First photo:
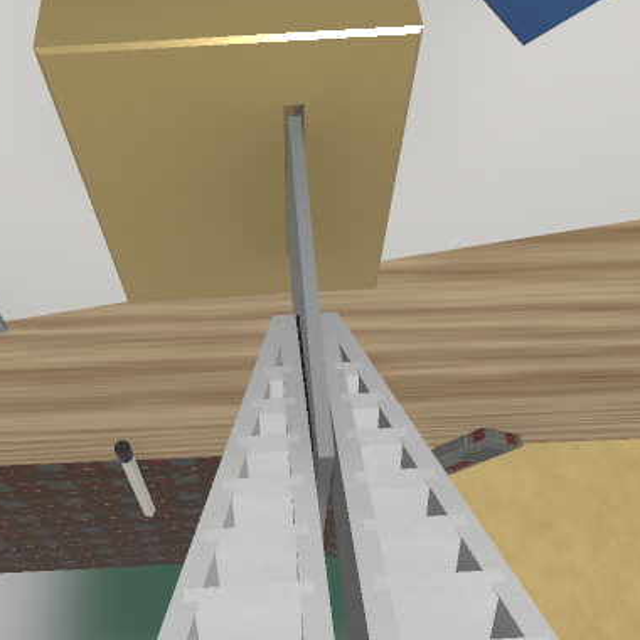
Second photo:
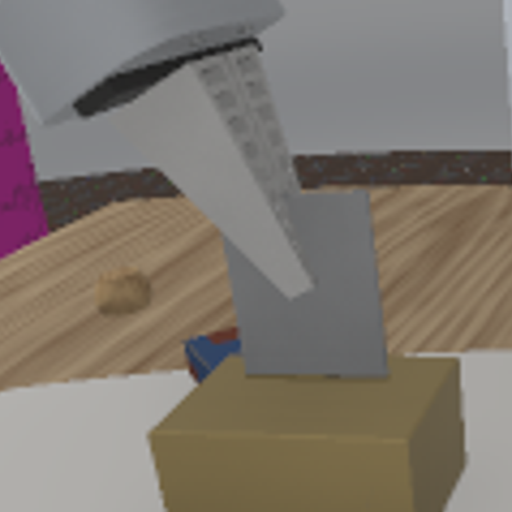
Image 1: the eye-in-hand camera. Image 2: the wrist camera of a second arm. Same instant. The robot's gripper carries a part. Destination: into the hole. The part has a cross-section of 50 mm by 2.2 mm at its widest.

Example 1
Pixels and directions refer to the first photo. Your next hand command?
It's lined up and straight, so guide it straight in.

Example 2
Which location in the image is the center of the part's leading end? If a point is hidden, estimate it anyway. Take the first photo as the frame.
[294, 198]

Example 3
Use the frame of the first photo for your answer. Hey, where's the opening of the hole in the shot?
[293, 191]

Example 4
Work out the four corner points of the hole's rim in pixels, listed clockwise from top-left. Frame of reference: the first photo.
[283, 105], [304, 104], [301, 257], [286, 257]

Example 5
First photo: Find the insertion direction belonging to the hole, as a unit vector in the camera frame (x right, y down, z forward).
[-0.05, -0.83, 0.56]

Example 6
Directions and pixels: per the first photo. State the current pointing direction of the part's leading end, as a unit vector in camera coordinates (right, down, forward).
[-0.05, -0.83, 0.55]

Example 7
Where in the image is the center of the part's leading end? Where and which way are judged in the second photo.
[315, 374]

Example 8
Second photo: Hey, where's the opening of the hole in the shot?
[315, 377]

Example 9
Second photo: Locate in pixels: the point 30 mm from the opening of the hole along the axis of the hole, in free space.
[303, 293]

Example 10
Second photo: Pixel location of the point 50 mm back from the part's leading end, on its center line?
[295, 229]

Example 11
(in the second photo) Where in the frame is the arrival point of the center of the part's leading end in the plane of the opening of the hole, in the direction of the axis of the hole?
[316, 377]

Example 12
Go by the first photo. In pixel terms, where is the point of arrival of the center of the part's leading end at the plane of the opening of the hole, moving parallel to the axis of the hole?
[293, 192]
